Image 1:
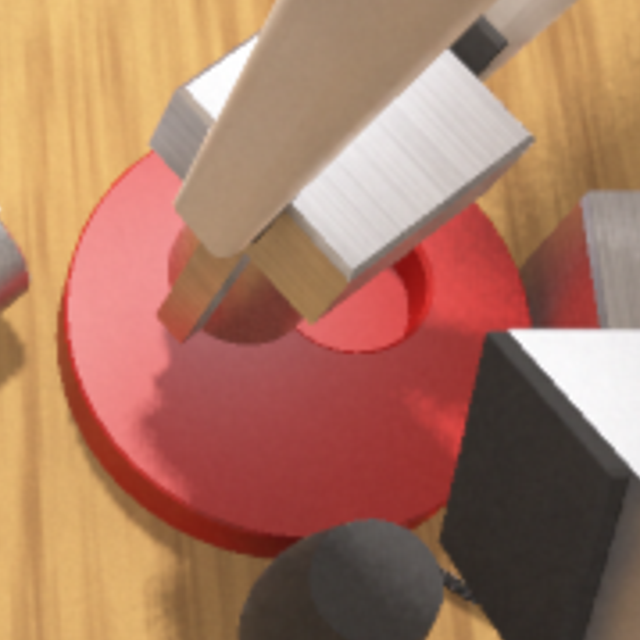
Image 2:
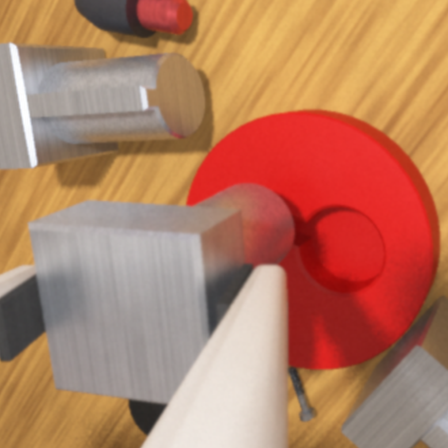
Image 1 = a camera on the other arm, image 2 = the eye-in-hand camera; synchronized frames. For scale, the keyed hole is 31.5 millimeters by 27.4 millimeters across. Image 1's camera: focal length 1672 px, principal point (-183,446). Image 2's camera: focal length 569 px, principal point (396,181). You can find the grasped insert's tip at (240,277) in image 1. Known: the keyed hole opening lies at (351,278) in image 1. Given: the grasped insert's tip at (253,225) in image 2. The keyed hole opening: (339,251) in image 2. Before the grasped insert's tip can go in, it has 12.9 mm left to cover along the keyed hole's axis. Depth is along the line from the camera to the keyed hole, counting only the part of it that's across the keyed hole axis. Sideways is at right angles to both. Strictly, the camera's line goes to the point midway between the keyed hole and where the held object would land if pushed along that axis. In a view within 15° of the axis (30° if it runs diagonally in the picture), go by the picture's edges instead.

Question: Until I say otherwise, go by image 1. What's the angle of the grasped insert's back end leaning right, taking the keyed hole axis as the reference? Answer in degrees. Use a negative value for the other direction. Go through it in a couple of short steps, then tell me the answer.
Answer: Tip at (240,277)
30 mm back along its center line: (295,200)
If it were straight, that would be at (281,197)
The difference has a component of 12.8 px right
At about 6.55 px/mm, that's 12.8 / 6.55 = 2.0 mm
Its back end leans asin(2.0 / 30) = 4° that way, so its tip points left
Answer: 4
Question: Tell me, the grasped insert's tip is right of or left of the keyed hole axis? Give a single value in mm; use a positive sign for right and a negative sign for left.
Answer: -16.6
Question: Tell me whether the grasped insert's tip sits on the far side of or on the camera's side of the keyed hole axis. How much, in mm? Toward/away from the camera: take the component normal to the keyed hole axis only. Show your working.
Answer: Image 1: tip at (240,277), keyed hole at (351,278)
Image 2: tip at (253,225), keyed hole at (339,251)
Let g be the gap along the axis, d the offset away from image 1's camera, and s the offset to the right in image 1
s ≈ -16.6 mm
In image 1 it looks -9.4 mm out along the axis: 0.48 g + 0.88 d + 0.05 s = -9.4
In image 2 it looks 13.7 mm out along the axis: 0.45 g - 0.82 d + 0.36 s = 13.7
Solving: g = 13.0 mm, d = -16.8 mm
Answer: 16.8 mm to the camera's side
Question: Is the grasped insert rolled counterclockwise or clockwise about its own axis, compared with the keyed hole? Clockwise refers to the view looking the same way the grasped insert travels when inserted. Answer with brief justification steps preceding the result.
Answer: Across its tip, its midline runs from (194,226) to (286,328)
Matched to the keyed hole, that would run from (212,217) to (268,338)
So it's rolled about 18° counterclockwise
Answer: counterclockwise
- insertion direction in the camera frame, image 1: [0.03, 0.31, 0.95]
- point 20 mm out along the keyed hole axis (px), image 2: (314,273)
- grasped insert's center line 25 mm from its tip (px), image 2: (208,257)
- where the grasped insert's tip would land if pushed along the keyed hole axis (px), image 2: (273,215)
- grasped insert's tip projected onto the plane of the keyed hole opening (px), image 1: (224,306)
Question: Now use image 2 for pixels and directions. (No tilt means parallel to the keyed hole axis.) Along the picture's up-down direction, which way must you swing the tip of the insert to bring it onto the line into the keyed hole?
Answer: Downward
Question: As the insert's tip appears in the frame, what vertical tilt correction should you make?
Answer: Tip tilted down
